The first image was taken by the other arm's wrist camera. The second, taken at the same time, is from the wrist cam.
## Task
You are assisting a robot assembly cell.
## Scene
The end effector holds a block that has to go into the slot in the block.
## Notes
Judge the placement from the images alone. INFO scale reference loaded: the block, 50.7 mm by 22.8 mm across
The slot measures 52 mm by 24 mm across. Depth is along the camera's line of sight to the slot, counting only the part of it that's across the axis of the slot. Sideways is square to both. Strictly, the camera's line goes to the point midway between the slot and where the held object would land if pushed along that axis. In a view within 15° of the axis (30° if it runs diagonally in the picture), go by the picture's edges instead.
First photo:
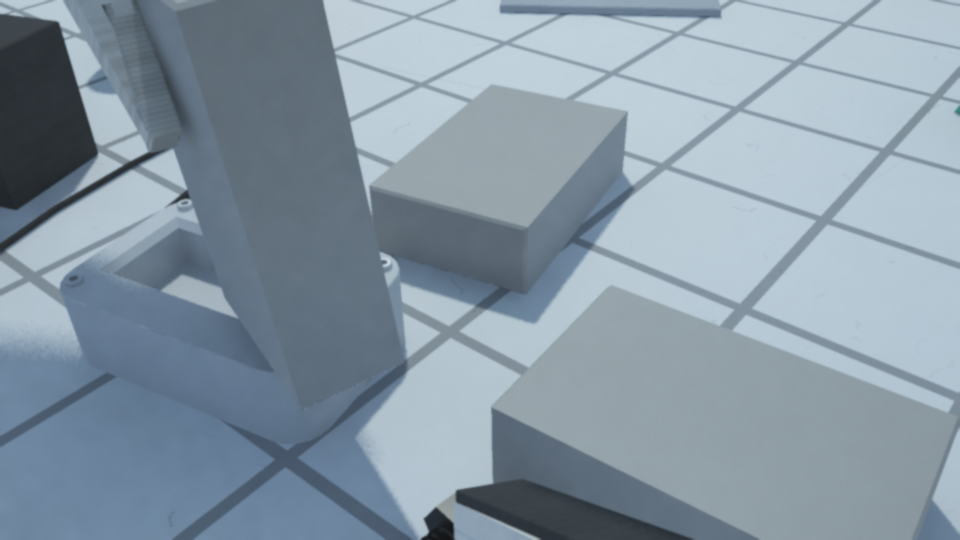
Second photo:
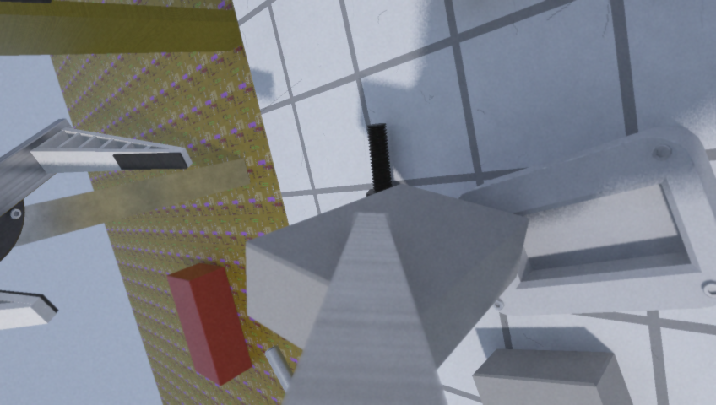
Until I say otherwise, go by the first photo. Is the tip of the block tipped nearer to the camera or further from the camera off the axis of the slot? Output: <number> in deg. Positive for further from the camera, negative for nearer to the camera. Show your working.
Tip at (308, 330)
50 mm back along its center line: (247, 121)
If it were straight, that would be at (274, 126)
The difference has a component of 10.4 px further from the camera
At about 2.31 px/mm, that's 10.4 / 2.31 = 4.5 mm
Its back end leans asin(4.5 / 50) = 5° that way, so its tip points nearer to the camera
Answer: -5
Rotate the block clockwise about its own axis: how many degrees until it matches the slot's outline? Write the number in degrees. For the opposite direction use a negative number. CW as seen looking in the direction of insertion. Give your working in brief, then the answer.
Across its tip, its midline runs from (263, 350) to (351, 312)
Matched to the slot, that would run from (278, 359) to (335, 304)
So it's rolled about 31° clockwise
Answer: -31
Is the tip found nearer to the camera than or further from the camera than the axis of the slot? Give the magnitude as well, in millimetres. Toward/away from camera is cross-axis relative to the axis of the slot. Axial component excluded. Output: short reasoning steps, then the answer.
The first photo: tip at (308, 330), slot at (220, 268)
The second photo: tip at (456, 226), slot at (578, 241)
Let g be the gap along the axis, d the offset away from the first photo's camera, and s the offset to the right in the first photo
s ≈ 17.0 mm
In the first photo it looks -17.4 mm out along the axis: 0.83 g + 0.56 d - 0.02 s = -17.4
In the second photo it looks -33.8 mm across the axis (down is positive): 0.98 d + 0.21 s = -33.8
Solving: g = 5.2 mm, d = -38.1 mm
Answer: Nearer, 38.1 mm
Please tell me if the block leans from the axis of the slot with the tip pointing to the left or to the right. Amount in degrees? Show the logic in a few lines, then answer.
Tip at (308, 330)
50 mm back along its center line: (247, 121)
If it were straight, that would be at (274, 126)
The difference has a component of 24.4 px to the left
At about 5.37 px/mm, that's 24.4 / 5.37 = 4.5 mm
Its back end leans asin(4.5 / 50) = 5° that way, so its tip points to the right
Answer: Right, 5 degrees
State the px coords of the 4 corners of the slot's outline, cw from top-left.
(110, 267), (176, 221), (332, 270), (272, 324)
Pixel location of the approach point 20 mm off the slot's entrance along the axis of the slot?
(205, 201)
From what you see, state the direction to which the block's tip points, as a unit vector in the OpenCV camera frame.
[0.13, 0.84, 0.52]
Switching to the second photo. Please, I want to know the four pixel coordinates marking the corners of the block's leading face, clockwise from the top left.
(404, 185), (527, 219), (515, 273), (399, 233)
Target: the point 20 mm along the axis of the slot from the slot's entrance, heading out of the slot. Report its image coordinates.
(556, 264)
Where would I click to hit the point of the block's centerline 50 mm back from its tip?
(383, 273)
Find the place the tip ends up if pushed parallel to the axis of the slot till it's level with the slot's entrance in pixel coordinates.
(463, 222)
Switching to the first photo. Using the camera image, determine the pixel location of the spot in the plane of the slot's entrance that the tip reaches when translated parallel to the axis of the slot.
(311, 348)
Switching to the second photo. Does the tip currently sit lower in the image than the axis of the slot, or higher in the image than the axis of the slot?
Higher
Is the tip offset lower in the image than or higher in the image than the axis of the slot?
Higher
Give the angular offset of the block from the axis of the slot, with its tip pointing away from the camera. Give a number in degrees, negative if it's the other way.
7
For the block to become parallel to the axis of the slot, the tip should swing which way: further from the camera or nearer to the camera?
Nearer
